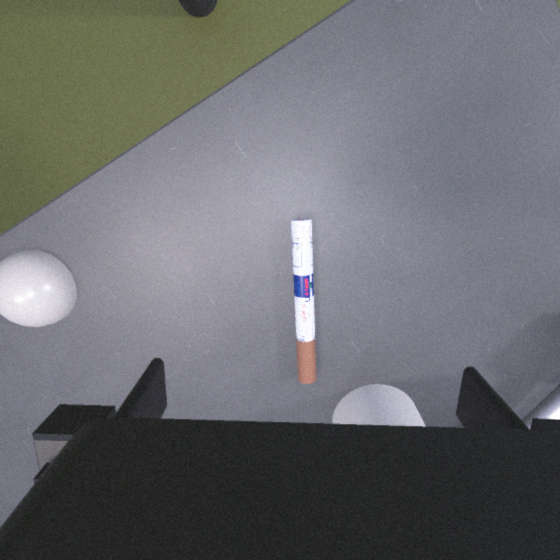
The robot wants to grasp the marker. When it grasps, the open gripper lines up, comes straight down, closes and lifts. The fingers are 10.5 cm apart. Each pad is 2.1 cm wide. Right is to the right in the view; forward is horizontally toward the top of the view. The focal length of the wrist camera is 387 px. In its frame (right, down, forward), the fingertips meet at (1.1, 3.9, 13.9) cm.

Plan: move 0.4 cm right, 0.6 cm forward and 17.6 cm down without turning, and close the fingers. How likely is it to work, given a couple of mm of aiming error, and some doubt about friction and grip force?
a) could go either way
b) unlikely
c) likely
a

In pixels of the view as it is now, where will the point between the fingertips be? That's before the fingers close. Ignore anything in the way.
(304, 256)

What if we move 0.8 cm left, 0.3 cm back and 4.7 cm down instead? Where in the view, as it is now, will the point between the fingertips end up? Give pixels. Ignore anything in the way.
(288, 336)

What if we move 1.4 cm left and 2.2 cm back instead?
(272, 437)

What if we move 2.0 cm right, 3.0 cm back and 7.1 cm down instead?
(339, 362)

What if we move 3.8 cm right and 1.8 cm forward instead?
(423, 343)

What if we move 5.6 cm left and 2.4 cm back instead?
(162, 440)

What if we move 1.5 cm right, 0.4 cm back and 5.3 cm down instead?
(335, 335)

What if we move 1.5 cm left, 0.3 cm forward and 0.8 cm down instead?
(271, 367)

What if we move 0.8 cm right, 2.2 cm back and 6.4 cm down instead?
(318, 357)
